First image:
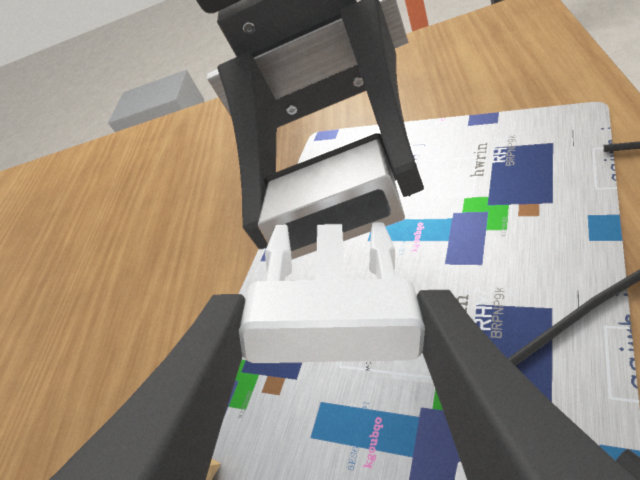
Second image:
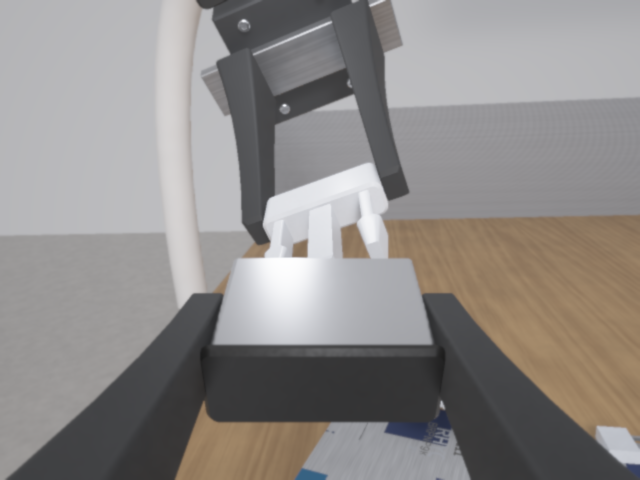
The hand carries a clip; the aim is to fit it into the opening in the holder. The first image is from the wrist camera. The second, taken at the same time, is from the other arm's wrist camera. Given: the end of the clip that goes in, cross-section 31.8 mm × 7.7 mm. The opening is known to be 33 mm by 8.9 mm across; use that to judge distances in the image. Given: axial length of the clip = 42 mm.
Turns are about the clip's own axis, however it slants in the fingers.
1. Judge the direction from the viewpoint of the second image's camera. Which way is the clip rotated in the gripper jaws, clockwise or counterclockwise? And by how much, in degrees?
0°
